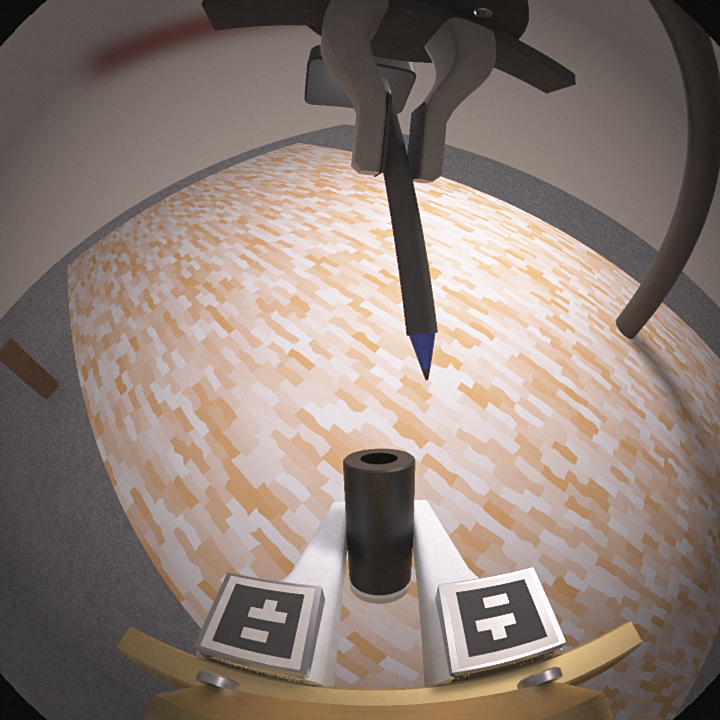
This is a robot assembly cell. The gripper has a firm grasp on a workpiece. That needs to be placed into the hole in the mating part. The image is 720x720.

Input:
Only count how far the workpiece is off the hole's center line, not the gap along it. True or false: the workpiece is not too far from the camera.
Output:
False
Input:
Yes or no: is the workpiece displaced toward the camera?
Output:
No
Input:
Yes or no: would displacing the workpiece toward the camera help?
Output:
Yes
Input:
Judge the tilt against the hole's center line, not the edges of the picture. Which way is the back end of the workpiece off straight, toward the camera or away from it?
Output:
Toward the camera, by 1.6°.
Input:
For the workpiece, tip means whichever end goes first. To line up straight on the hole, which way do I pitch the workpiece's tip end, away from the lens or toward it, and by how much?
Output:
Toward the lens, 1.6°
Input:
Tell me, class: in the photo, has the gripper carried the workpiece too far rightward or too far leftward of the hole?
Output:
It has carried it too far rightward.
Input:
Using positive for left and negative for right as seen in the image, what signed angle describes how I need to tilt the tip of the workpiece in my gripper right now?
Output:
4.2°
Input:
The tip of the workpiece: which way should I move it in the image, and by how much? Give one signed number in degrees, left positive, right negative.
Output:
4.2°
